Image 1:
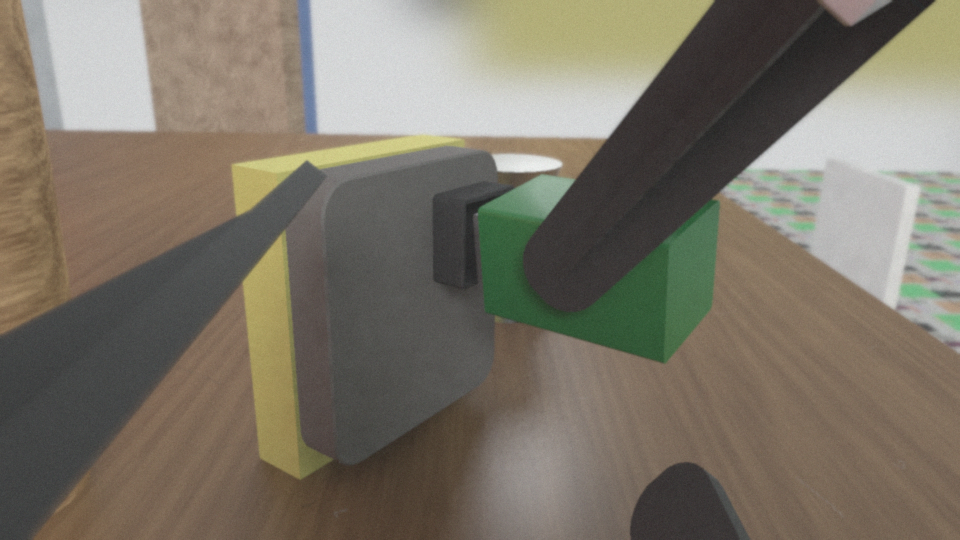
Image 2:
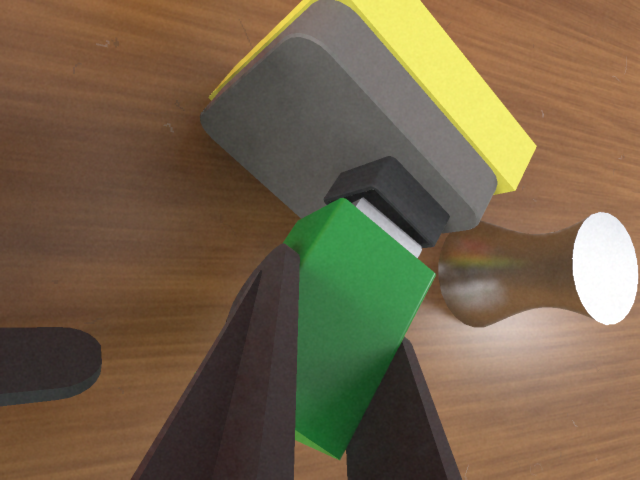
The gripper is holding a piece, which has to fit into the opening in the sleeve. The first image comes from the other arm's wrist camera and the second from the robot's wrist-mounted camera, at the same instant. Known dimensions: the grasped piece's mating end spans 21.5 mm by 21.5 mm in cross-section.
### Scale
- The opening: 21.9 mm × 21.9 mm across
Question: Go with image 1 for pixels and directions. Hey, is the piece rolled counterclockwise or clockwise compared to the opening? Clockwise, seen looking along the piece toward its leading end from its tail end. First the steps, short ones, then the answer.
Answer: Across its leading end, its midline runs from (495, 203) to (499, 271)
Matched to the opening, that would run from (497, 202) to (496, 272)
So it's rolled about 8° counterclockwise
So: Counterclockwise
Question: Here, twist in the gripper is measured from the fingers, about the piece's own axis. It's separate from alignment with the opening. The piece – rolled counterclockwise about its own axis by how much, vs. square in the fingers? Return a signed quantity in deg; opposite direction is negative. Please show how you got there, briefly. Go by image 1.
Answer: Across its leading end, its midline runs from (495, 203) to (499, 271)
Square in the fingers, that would run from (495, 203) to (499, 271)
So it's rolled about 0°
So: 0
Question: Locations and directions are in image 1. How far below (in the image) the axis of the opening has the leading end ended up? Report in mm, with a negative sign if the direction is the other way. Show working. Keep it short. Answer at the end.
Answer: Leading end at (497, 238), opening at (490, 236)
Gap along the axis ≈ 2.3 mm
Pushed straight in, it lands at (490, 236)
Its miss has a component of 0.0 px down in the image
Scale that way ≈ 3.58 px/mm
Offset = 0.0 / 3.58 = 0.0 mm
So: 0.0
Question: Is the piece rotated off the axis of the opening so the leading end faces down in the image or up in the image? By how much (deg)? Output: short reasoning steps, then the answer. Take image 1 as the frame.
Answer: Leading end at (497, 238)
50 mm back along its center line: (668, 274)
If it were straight, that would be at (668, 274)
The difference has a component of 0.0 px down in the image
At about 4.18 px/mm, that's 0.0 / 4.18 = 0.0 mm
Its tail end leans asin(0.0 / 50) = 0° that way
So: 0 degrees
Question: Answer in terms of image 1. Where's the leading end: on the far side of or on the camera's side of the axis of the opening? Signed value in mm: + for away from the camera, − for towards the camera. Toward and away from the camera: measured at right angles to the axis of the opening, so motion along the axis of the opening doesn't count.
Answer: 0.2
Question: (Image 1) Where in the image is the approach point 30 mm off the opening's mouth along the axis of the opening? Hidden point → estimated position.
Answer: (585, 256)
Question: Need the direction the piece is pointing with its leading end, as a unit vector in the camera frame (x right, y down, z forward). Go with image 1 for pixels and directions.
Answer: [-0.82, -0.19, 0.55]
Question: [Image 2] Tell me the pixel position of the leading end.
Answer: (372, 229)
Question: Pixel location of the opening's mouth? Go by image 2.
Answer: (376, 222)
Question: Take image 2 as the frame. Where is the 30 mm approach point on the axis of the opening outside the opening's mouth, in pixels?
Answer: (322, 313)
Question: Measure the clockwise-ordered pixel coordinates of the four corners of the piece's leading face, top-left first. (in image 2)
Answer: (328, 214), (363, 197), (421, 246), (380, 256)
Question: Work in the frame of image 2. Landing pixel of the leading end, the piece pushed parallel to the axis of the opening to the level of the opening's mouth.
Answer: (376, 223)
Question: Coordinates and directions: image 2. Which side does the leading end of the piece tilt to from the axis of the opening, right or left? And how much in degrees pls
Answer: 0 degrees
